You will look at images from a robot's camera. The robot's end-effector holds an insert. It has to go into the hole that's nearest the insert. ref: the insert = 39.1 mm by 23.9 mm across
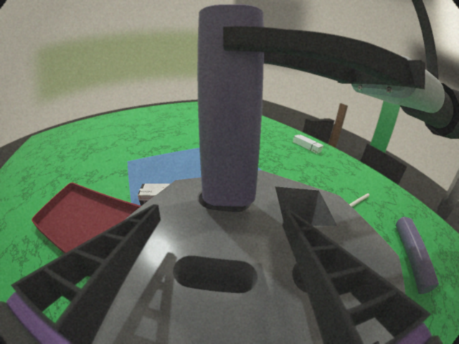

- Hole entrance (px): (224, 198)
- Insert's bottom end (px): (229, 197)
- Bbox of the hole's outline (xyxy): [198, 187, 249, 211]
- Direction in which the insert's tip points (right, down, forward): [-0.01, 0.90, 0.43]
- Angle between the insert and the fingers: 90.0°
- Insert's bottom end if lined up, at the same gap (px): (225, 190)
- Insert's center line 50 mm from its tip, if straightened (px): (236, 132)
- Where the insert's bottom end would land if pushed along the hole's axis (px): (228, 205)
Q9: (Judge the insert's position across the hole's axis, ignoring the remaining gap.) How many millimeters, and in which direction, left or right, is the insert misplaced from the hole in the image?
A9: 3.5 mm, right
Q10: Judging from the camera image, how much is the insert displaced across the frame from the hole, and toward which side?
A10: 3.5 mm toward the right
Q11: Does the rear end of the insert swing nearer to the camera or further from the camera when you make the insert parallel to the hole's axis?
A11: Nearer
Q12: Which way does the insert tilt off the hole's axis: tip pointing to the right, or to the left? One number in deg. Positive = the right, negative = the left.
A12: 4.7
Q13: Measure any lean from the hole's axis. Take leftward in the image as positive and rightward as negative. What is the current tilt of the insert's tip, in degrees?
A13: -4.7°
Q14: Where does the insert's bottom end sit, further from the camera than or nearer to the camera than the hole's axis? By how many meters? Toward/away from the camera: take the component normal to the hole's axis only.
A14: Nearer, 0.0075 m
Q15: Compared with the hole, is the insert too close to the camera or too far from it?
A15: Too close
